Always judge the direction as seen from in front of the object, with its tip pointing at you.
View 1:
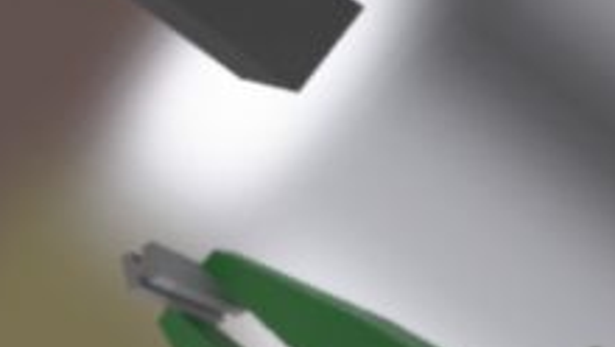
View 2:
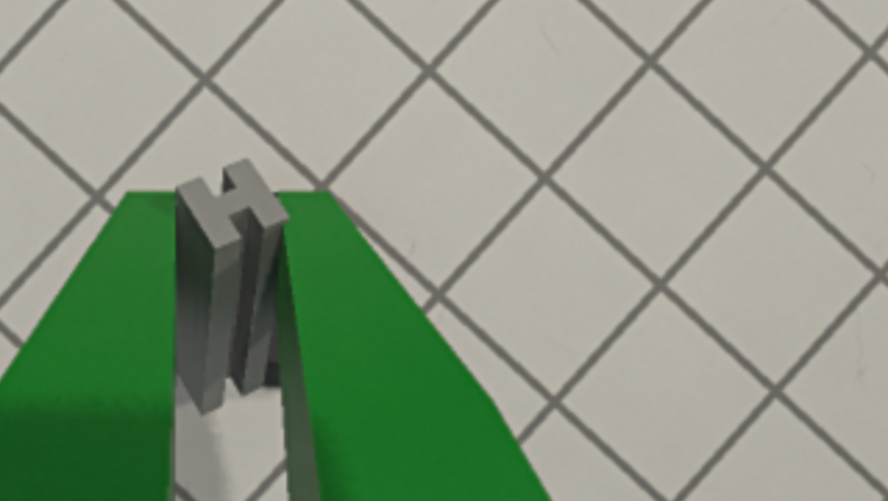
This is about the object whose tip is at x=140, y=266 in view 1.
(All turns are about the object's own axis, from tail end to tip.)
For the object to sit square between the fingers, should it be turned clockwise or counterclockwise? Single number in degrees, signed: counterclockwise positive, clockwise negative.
28
